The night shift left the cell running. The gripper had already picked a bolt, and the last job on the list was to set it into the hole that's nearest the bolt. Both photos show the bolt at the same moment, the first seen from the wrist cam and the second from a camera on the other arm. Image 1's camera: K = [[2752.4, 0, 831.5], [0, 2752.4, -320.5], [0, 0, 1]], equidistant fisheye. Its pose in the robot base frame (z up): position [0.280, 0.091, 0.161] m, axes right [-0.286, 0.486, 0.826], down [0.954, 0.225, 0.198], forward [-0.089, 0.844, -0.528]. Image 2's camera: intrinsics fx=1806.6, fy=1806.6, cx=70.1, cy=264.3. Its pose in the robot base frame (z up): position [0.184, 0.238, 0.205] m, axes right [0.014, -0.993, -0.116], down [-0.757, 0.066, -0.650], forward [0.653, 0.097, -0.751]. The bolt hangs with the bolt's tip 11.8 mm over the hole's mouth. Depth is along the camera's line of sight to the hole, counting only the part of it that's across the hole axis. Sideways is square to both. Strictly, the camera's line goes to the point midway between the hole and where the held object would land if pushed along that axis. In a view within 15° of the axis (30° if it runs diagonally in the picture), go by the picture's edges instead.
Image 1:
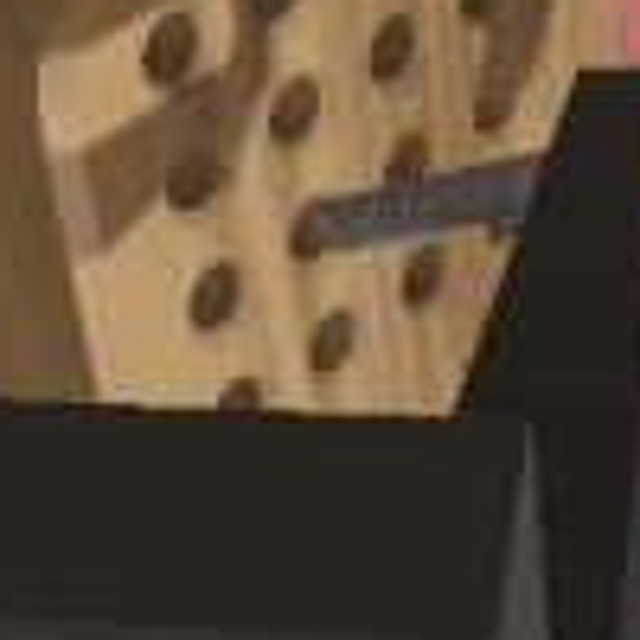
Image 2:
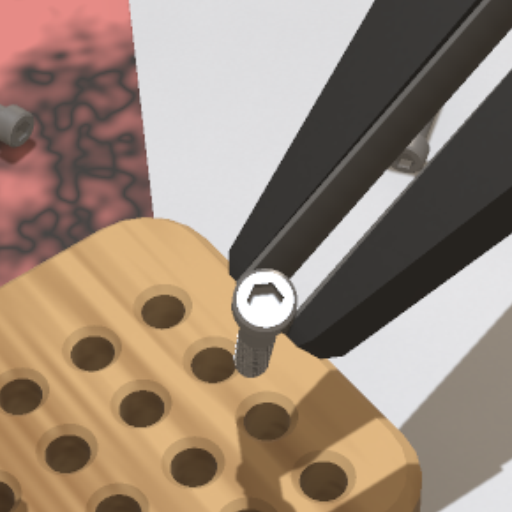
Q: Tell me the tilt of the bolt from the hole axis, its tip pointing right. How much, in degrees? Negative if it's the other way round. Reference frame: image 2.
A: -3.2
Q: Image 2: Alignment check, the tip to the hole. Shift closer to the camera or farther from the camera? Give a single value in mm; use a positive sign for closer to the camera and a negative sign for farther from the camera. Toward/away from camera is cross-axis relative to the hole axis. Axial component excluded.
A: -1
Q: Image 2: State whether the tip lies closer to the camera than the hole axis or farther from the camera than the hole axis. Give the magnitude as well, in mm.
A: Closer, 1 mm
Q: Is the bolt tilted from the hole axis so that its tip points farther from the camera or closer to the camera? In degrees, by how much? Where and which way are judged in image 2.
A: Farther, 27.3°
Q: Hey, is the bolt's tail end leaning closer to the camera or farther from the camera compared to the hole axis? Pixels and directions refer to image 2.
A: Closer
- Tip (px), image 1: (336, 224)
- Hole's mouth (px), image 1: (202, 180)
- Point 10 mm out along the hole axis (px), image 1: (302, 225)
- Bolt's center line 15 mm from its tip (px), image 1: (503, 188)
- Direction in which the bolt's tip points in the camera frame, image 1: [-0.84, 0.27, 0.47]
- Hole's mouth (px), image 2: (266, 416)
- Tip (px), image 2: (251, 361)
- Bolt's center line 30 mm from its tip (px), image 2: (264, 304)
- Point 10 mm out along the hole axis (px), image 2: (263, 364)
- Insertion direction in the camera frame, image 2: [0.12, 0.65, 0.75]
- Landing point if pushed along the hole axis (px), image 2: (255, 422)
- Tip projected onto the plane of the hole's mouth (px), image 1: (217, 172)
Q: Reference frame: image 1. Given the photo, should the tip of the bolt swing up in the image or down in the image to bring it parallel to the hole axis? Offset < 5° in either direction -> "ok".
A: Up
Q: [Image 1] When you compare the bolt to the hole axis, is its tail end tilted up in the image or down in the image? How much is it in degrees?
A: Up, 26.1°
